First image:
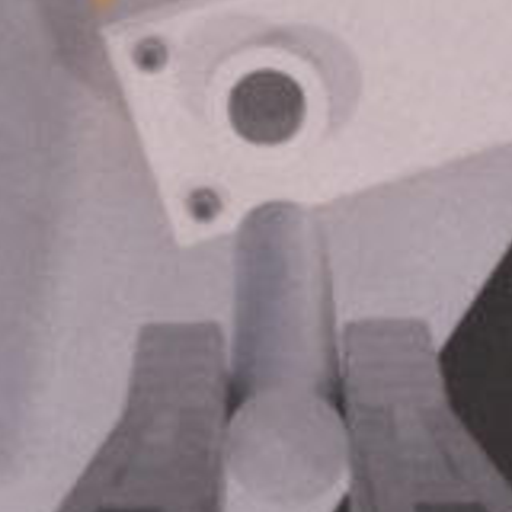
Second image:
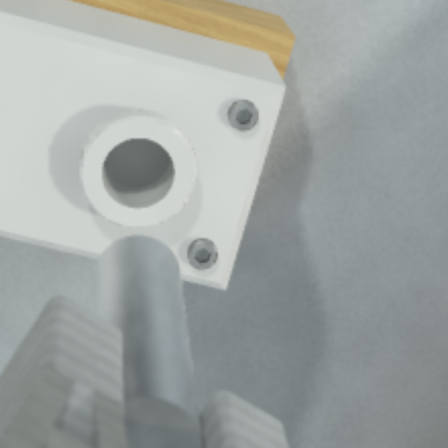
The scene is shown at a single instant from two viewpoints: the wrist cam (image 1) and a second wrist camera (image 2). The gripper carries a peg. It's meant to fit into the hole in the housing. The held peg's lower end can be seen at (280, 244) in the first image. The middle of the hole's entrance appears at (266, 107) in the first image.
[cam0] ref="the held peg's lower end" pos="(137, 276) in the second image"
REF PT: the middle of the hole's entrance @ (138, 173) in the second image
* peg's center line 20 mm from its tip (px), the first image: (283, 337)
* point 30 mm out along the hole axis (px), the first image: (267, 194)
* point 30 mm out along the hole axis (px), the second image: (142, 247)
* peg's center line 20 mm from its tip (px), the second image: (140, 356)
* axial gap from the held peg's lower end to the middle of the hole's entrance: 42.2 mm
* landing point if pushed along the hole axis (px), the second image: (132, 165)
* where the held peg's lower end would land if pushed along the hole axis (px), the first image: (276, 111)
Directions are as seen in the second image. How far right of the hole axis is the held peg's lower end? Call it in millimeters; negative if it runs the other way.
-0.8
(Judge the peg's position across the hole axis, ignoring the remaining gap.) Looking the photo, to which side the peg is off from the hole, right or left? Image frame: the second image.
Left
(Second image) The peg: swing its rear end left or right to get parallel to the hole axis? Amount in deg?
0.0°
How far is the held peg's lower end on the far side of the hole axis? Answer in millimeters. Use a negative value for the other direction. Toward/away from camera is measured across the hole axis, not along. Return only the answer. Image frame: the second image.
-1.2
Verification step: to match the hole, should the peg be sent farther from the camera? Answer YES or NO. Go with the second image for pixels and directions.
YES
